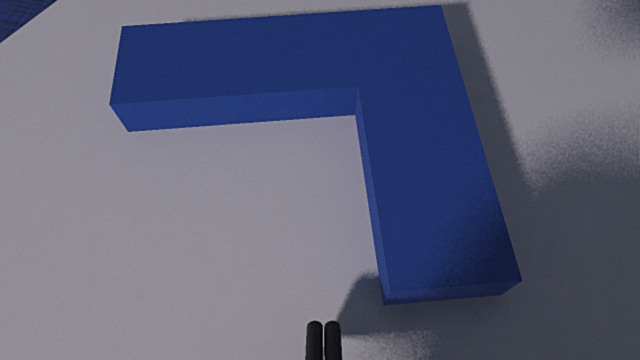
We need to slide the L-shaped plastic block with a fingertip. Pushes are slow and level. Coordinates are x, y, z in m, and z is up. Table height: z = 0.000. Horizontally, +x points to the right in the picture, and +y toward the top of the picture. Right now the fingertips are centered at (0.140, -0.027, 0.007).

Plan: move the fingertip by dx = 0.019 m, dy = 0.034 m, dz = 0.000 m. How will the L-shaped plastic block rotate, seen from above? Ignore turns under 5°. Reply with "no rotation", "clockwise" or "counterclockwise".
counterclockwise
